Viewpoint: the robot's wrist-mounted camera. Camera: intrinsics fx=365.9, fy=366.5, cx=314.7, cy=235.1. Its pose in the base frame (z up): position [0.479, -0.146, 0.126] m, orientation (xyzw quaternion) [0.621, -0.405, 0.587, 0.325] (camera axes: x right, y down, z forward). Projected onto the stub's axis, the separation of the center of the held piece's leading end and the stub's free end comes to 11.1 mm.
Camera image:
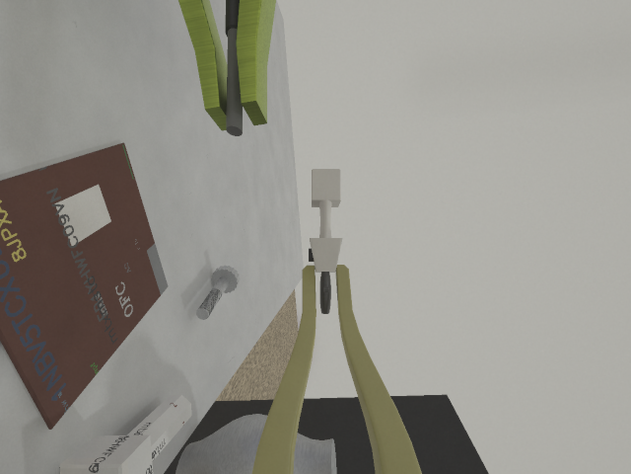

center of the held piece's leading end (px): (325, 173)
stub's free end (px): (234, 131)
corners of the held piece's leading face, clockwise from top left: (311, 168), (340, 168), (338, 178), (311, 178)
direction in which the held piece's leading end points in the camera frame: [0.00, -0.99, 0.12]
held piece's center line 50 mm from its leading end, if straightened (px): (329, 313)
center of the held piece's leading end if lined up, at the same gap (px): (233, 162)
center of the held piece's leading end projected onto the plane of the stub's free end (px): (324, 145)

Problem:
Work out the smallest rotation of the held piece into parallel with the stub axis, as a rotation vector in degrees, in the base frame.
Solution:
[0, 2, -2]

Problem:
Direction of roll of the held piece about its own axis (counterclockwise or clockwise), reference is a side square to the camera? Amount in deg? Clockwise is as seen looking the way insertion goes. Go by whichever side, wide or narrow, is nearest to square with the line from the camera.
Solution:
clockwise, 2 degrees

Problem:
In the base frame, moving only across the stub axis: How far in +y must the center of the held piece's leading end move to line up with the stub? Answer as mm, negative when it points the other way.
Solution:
16

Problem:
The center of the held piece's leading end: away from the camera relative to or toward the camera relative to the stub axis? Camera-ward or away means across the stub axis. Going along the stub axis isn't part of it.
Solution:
away

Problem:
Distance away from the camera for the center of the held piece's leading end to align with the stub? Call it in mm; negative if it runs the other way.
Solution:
-11

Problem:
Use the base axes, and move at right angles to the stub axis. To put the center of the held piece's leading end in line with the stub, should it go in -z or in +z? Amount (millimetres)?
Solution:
-z, 29 mm

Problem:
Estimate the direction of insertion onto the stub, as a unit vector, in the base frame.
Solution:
[0.95, 0.32, 0.03]

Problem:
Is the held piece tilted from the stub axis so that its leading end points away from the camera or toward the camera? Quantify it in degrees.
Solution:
toward, 3 degrees
